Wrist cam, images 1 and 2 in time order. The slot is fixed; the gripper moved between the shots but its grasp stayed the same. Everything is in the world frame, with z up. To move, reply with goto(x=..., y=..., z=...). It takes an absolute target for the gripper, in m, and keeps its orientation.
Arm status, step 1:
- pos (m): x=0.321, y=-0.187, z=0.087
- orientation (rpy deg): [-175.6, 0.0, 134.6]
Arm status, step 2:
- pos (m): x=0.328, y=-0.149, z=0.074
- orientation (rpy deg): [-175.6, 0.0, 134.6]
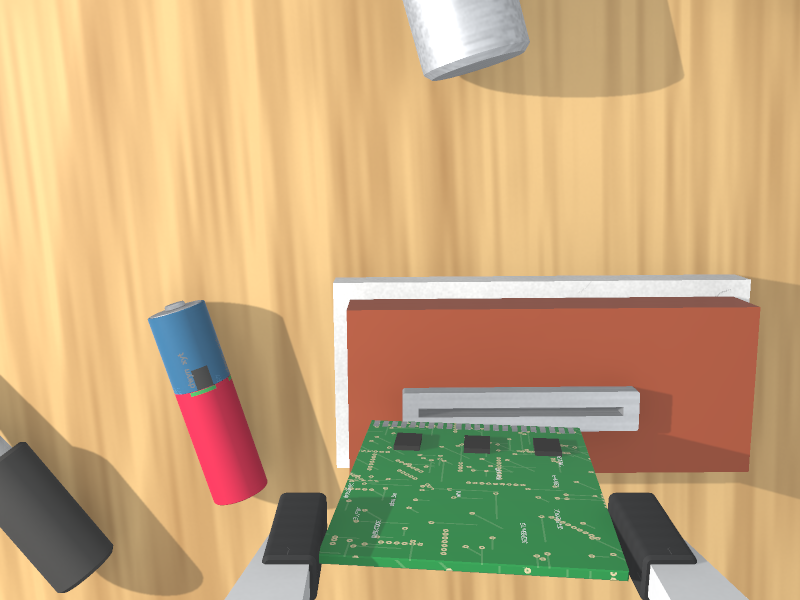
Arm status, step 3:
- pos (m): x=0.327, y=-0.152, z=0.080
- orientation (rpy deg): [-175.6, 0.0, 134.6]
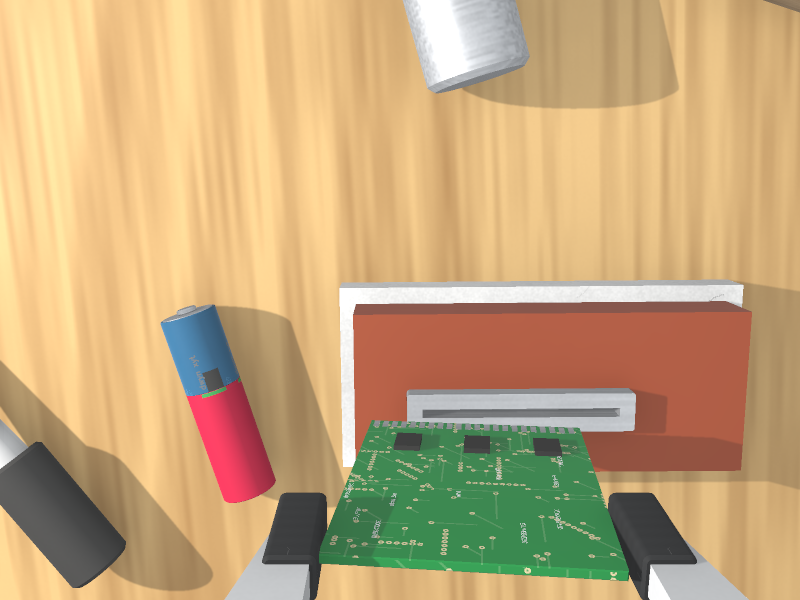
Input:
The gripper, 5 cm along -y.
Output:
goto(x=0.327, y=-0.202, z=0.080)

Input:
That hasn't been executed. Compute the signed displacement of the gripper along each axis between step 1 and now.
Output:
x=0.006, y=0.035, z=-0.007
